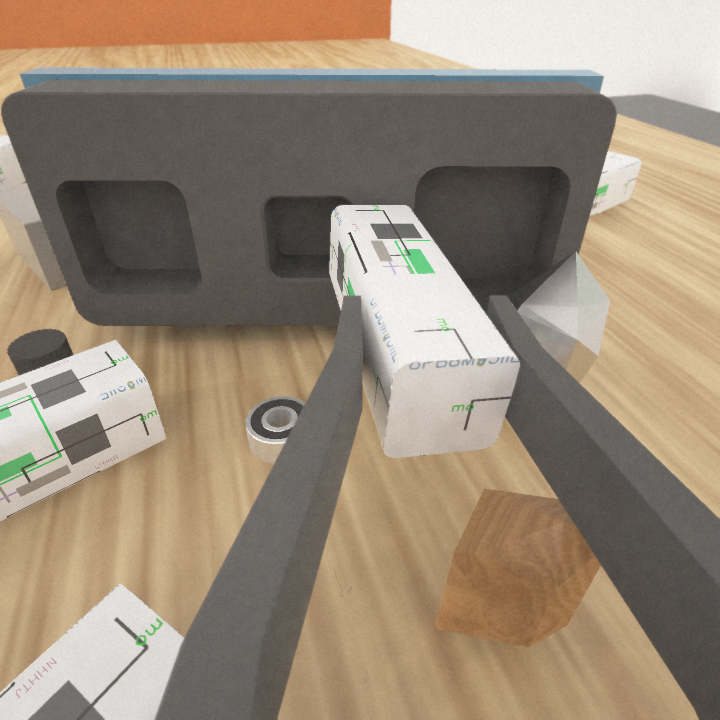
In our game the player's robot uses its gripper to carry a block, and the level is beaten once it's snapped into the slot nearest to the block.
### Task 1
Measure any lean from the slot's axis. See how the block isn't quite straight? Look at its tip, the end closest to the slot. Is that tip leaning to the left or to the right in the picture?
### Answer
Left
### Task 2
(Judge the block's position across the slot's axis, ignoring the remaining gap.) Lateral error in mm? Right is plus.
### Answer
21.2 mm
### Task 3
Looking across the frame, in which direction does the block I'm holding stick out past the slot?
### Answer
To the right.
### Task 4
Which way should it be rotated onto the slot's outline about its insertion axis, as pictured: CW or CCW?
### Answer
CCW
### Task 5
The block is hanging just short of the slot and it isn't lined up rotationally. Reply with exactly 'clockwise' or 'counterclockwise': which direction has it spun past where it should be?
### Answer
clockwise
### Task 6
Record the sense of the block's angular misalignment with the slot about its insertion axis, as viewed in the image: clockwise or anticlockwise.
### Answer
clockwise
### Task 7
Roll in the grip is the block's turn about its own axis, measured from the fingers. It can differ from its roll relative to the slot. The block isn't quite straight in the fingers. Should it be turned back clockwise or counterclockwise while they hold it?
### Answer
It should be turned back counterclockwise, 3 degrees.
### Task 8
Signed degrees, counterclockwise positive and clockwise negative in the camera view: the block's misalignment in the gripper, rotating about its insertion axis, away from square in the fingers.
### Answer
-3°
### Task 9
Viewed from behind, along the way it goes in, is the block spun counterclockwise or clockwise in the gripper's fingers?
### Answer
clockwise
